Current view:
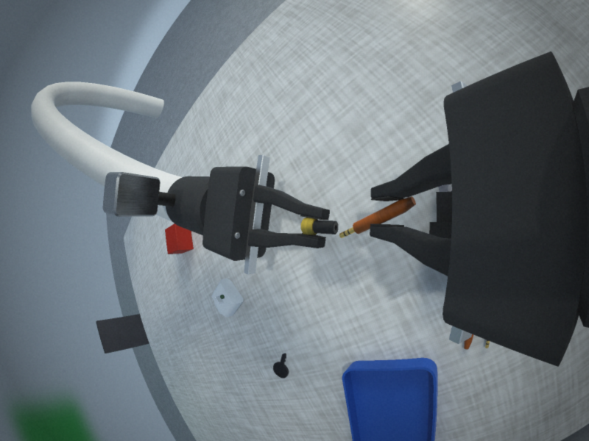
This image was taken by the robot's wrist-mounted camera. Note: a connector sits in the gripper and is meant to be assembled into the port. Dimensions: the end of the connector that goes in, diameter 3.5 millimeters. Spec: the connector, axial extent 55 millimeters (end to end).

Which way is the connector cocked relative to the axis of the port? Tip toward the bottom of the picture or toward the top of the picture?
down
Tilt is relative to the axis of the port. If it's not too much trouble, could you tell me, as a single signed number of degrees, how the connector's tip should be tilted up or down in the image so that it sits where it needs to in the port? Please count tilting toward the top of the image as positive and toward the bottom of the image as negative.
+23°
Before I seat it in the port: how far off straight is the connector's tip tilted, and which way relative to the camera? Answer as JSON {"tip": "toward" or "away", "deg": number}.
{"tip": "away", "deg": 17}
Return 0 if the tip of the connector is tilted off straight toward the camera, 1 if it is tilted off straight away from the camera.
1
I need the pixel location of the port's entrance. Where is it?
(335,227)
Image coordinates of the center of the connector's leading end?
(340,235)
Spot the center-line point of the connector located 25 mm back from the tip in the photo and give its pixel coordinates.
(370,221)
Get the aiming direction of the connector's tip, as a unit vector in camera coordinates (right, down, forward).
[-0.59, 0.37, 0.72]
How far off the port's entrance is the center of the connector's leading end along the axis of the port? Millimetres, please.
3.1 mm
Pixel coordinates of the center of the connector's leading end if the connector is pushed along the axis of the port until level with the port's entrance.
(336,235)
